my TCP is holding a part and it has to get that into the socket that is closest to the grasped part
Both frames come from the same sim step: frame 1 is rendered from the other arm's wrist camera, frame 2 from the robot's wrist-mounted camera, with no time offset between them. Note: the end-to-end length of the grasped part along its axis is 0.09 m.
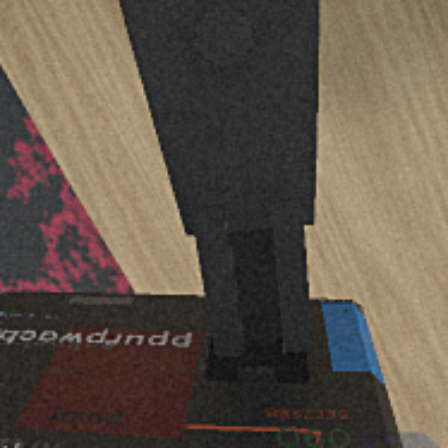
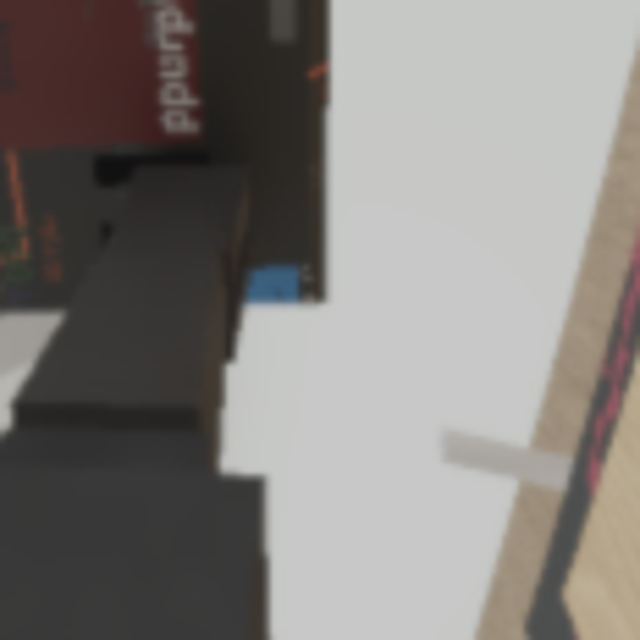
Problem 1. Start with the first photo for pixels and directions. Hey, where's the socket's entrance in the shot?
(257, 355)
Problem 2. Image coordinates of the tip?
(264, 328)
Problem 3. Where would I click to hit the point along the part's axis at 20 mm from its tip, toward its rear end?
(244, 158)
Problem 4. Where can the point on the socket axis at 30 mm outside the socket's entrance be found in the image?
(264, 67)
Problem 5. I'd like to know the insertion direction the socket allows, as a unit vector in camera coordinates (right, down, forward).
[-0.01, 0.89, 0.46]
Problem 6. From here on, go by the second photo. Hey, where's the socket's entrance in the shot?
(155, 202)
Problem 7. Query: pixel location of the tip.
(196, 214)
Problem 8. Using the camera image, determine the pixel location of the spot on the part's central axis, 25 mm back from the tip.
(155, 362)
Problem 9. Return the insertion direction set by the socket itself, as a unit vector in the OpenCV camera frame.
[-0.07, -0.67, 0.74]
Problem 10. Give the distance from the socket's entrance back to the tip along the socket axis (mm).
1
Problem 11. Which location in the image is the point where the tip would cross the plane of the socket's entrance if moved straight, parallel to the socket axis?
(196, 207)
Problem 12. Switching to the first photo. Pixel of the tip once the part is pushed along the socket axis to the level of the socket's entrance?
(263, 337)
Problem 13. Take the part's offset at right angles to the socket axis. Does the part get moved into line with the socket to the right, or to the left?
left
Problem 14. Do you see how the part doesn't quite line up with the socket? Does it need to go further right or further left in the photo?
It needs to go further left.
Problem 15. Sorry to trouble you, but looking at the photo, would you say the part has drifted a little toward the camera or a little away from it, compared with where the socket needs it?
away
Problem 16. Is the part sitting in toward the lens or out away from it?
out
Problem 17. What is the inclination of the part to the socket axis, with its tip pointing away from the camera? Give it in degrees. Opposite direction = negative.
6
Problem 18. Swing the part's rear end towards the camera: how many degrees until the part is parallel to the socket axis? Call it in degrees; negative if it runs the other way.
-6
